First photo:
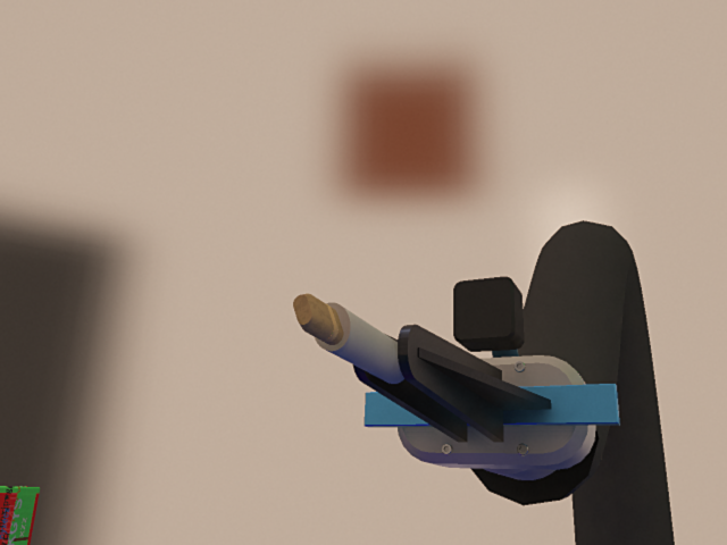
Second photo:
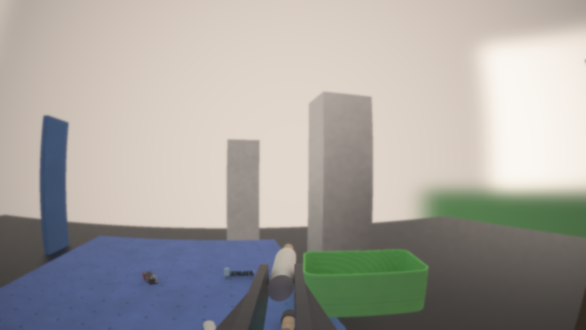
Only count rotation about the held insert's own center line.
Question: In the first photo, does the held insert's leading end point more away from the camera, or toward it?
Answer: Toward

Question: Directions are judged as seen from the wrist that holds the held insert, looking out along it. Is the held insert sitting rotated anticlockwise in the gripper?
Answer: No

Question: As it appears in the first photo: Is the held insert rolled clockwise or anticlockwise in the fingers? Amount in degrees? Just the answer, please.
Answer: Anticlockwise, 24.2°

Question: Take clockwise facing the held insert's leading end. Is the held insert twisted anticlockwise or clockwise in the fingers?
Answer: Anticlockwise

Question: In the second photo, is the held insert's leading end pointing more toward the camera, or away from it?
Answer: Away

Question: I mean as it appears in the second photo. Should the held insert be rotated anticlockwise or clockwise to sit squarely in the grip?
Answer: Anticlockwise
